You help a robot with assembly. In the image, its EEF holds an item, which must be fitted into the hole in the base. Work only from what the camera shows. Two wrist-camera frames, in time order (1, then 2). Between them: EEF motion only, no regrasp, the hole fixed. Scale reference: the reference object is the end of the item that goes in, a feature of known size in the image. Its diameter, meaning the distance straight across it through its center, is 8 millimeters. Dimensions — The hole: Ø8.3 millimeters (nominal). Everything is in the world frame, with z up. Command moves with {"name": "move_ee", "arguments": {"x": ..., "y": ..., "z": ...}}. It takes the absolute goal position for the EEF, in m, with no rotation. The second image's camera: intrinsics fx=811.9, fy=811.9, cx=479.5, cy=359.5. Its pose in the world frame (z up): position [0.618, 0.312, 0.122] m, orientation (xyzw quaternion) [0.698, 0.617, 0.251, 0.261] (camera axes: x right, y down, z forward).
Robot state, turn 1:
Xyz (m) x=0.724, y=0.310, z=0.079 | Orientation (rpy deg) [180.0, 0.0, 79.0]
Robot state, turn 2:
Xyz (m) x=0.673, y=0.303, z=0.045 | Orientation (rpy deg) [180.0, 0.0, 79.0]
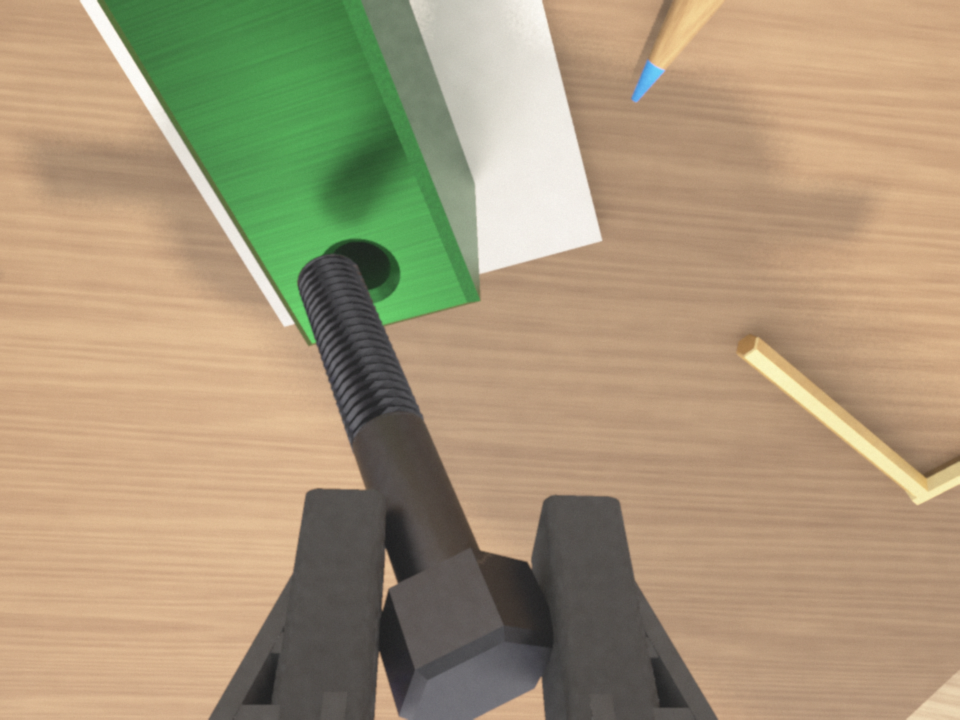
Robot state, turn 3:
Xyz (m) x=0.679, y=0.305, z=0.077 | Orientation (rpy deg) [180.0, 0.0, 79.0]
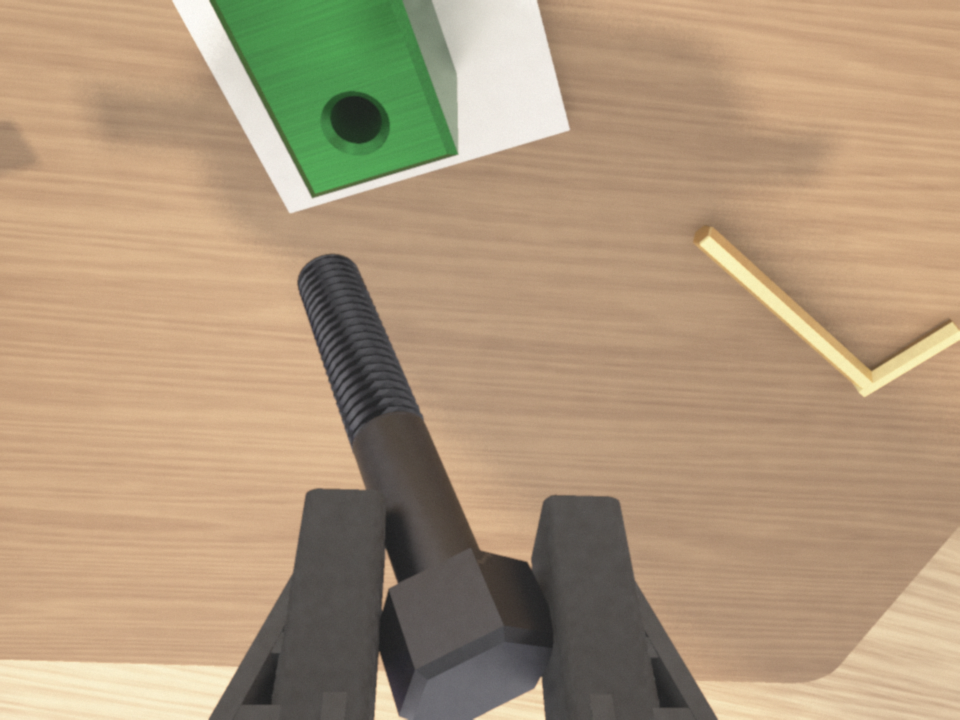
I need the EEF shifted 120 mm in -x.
{"name": "move_ee", "arguments": {"x": 0.559, "y": 0.305, "z": 0.077}}

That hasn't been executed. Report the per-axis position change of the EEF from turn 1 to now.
x=-0.045, y=-0.005, z=-0.002

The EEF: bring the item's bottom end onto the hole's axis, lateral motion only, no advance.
{"name": "move_ee", "arguments": {"x": 0.679, "y": 0.305, "z": 0.077}}

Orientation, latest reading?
[180.0, 0.0, 79.0]
